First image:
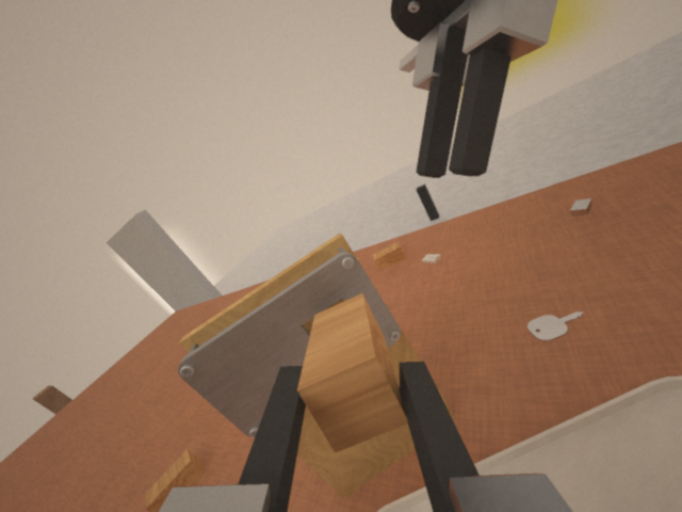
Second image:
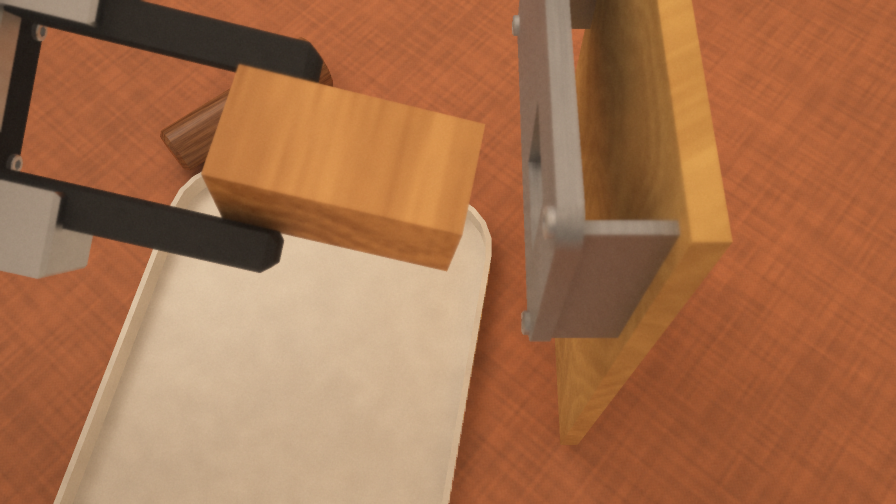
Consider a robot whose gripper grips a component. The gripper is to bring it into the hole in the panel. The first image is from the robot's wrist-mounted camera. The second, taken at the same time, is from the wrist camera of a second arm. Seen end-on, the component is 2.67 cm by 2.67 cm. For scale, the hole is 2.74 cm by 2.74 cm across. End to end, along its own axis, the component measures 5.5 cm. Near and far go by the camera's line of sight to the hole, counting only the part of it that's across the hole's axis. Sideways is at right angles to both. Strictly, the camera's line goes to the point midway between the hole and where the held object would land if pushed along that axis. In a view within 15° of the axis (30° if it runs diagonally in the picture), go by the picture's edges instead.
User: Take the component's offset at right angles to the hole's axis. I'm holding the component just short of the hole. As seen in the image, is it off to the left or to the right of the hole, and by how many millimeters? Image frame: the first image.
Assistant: To the right, 8 mm
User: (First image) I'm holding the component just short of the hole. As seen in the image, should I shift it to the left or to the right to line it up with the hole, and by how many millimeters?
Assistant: To the left, 8 mm
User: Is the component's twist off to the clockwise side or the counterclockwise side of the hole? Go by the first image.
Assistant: clockwise
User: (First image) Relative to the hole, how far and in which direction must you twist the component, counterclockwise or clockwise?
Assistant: Twist it 6° counterclockwise.
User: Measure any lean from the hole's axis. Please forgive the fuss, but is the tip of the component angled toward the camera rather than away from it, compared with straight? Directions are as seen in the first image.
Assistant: No
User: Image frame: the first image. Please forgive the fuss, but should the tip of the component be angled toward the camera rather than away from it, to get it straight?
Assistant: Yes
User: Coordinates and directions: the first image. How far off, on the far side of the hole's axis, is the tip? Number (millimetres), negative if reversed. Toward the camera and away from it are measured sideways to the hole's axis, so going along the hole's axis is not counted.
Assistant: -8
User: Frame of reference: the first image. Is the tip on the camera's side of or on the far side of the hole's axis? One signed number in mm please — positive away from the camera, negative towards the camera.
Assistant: -8
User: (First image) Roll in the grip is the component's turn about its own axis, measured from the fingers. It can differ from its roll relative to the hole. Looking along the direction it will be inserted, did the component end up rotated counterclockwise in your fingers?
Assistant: Yes
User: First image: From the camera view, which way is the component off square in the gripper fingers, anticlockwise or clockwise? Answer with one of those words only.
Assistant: anticlockwise
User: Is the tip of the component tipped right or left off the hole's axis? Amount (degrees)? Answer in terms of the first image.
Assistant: Right, 11 deg
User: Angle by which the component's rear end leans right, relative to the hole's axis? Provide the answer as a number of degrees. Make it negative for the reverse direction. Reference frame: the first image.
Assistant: -11
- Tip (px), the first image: [349, 326]
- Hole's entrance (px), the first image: [334, 328]
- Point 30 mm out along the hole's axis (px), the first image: [346, 361]
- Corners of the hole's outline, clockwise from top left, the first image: [300, 325], [341, 298], [365, 331], [326, 358]
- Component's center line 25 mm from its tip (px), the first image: [351, 353]
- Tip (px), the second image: [465, 201]
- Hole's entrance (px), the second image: [535, 179]
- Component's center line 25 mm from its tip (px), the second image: [359, 176]
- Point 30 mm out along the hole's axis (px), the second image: [412, 179]
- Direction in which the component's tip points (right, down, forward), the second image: [0.97, 0.22, 0.07]
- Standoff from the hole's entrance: 17 mm
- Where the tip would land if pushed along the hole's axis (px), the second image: [539, 201]
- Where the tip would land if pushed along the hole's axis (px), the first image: [342, 311]
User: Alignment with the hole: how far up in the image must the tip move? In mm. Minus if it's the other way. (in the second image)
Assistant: 5
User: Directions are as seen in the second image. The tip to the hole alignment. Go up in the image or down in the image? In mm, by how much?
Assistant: Up, 5 mm
